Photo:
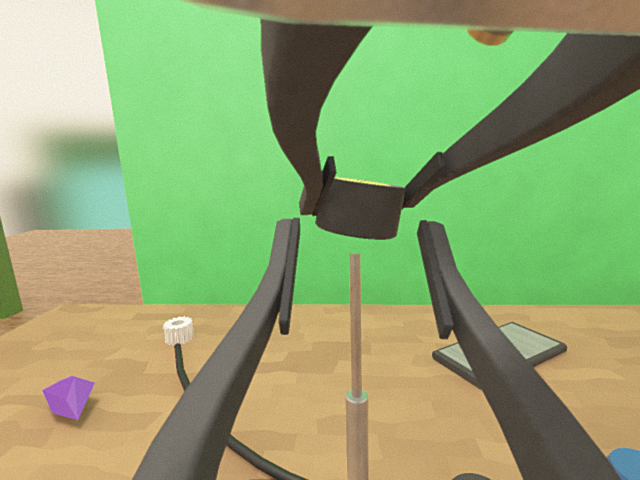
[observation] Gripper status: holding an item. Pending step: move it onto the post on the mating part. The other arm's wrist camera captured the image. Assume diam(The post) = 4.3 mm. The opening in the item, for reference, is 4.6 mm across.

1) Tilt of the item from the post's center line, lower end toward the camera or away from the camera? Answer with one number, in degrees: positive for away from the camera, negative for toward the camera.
-2
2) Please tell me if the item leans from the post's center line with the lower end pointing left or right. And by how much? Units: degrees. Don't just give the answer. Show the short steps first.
Lower end at [355, 230]
10 mm back along its center line: [359, 203]
If it were straight, that would be at [354, 203]
The difference has a component of 4.5 px right
At about 2.73 px/mm, that's 4.5 / 2.73 = 1.6 mm
Its rear end leans asin(1.6 / 10) = 9° that way, so its lower end points left
=> Left, 9°
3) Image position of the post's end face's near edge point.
[354, 254]
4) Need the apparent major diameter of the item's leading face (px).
82 px
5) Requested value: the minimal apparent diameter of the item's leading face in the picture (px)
14 px
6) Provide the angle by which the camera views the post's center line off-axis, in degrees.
74°
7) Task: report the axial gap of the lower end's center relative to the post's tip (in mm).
9.0 mm
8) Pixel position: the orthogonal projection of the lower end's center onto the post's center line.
[354, 229]
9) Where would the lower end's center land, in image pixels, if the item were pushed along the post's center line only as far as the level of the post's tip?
[355, 253]
